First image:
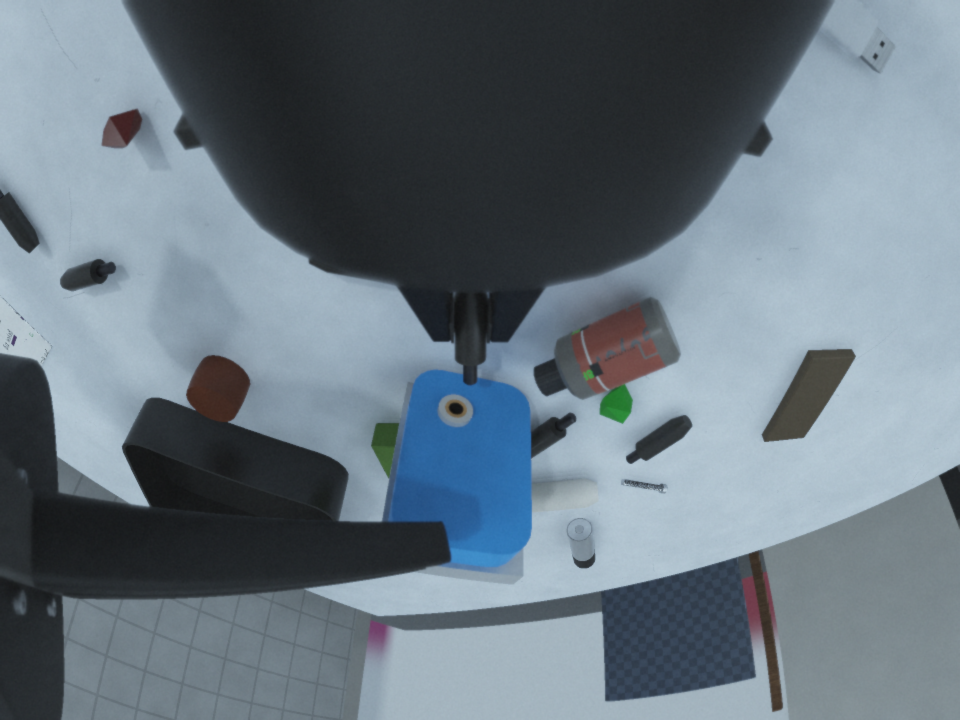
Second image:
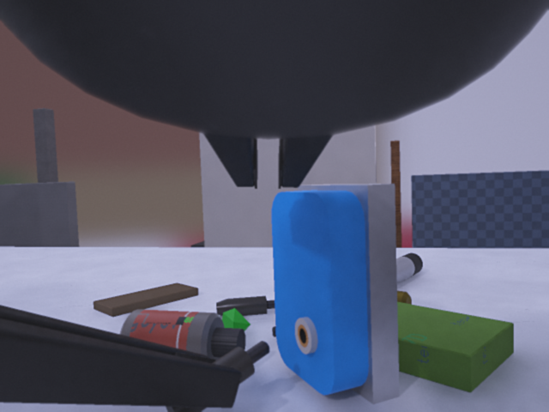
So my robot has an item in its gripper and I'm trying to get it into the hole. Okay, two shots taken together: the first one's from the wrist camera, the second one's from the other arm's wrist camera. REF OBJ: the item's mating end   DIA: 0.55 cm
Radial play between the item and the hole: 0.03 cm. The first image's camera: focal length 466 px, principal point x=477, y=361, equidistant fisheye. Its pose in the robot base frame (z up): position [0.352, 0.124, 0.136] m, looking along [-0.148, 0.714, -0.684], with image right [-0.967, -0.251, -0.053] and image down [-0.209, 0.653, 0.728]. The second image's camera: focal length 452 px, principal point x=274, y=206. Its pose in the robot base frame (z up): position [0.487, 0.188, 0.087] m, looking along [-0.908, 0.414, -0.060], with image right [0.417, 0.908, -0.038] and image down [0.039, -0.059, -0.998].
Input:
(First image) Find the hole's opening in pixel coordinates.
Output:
x=456, y=408
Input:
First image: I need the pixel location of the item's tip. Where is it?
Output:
x=470, y=382
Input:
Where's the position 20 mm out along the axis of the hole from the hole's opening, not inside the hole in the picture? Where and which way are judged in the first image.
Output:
x=467, y=377
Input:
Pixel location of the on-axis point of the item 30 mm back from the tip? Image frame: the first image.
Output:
x=470, y=310
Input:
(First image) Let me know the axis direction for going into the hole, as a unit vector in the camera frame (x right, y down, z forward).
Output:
[-0.25, 0.65, 0.71]
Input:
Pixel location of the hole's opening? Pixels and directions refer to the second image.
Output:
x=302, y=335
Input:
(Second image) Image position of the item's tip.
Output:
x=266, y=346
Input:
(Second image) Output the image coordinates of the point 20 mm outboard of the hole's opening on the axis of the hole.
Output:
x=256, y=345
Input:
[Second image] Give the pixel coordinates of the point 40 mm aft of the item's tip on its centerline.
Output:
x=178, y=406
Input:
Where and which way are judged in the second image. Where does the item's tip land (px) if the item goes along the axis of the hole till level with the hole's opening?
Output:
x=300, y=339
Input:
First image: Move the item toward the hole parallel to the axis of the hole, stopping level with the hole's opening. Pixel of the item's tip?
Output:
x=461, y=405
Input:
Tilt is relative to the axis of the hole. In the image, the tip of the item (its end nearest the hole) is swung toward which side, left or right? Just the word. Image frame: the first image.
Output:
right
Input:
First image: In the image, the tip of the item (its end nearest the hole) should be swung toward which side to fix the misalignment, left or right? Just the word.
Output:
left
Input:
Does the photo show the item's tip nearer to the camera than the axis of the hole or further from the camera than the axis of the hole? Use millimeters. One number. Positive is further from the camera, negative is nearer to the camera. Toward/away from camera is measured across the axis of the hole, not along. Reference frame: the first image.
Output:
+2.2
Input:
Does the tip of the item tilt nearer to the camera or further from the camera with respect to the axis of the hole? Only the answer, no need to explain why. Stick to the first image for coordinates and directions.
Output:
Nearer
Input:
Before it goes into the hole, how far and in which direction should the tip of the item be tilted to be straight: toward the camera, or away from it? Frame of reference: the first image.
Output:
13° away from the camera
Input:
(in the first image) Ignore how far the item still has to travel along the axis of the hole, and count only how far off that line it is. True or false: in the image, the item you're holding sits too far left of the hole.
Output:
False
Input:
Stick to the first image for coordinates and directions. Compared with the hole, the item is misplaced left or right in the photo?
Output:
Right
